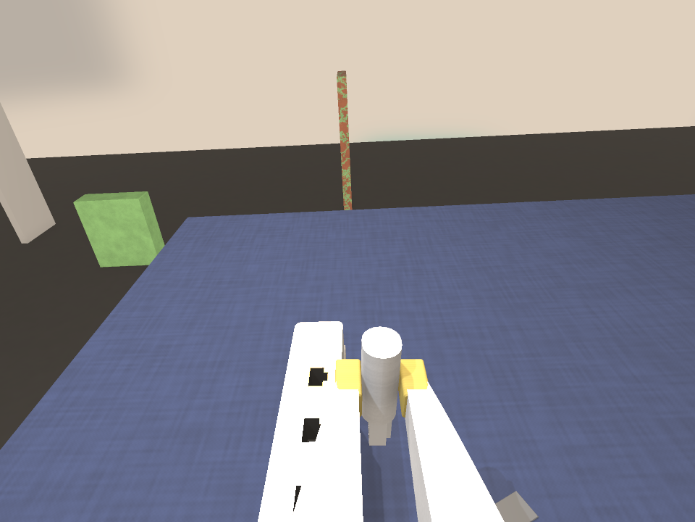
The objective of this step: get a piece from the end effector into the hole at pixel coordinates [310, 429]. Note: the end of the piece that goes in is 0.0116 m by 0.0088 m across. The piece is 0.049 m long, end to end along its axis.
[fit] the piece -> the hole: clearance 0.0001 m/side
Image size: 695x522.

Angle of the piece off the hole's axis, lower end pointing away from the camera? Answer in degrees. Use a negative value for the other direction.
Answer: 0.2
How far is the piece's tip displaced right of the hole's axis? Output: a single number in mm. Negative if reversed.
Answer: 27
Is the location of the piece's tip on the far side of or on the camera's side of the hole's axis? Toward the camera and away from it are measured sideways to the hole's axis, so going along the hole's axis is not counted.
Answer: Camera's side
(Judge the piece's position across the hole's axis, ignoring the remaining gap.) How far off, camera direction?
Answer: 8 mm too close to the camera.
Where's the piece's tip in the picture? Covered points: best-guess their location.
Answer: (376, 433)
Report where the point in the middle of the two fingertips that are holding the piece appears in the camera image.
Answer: (379, 370)
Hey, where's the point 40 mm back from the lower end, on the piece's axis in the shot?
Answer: (380, 361)
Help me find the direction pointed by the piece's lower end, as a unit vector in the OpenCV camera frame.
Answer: [0.00, 0.86, 0.51]
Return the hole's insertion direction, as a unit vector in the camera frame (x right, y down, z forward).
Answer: [0.05, 0.86, 0.51]
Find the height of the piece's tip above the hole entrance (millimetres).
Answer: 5 mm
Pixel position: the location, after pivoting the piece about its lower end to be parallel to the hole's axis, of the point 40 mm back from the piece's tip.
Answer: (375, 361)
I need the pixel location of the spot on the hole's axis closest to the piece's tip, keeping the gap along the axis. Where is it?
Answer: (309, 422)
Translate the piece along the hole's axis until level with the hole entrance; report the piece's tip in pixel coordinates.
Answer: (376, 440)
